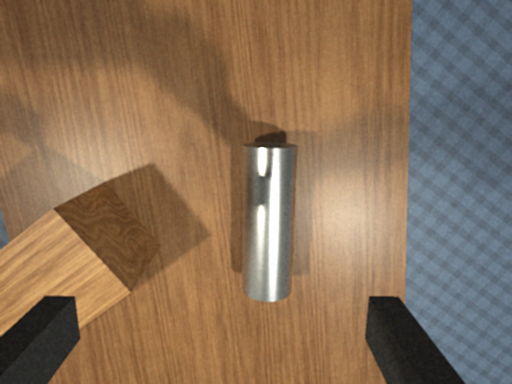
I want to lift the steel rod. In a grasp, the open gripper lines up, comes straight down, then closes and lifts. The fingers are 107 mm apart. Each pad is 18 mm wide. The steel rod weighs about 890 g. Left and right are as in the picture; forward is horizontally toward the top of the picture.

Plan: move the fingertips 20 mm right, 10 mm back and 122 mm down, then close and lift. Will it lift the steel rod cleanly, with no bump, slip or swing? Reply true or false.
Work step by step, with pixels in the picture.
Open fingertips: (190, 228) and (338, 228)
Their height above the table: 16 mm
Way in: clear.
The fingers overlap it by 21 mm from their tips.
Width at the pads: 36 mm
Once gripped, the pads press on it head-on.
Weight: about 890 g
Center of mass: (268, 220), 7 mm horizontally from the middle of where it's gripped
The pads can hold that.
Answer: true
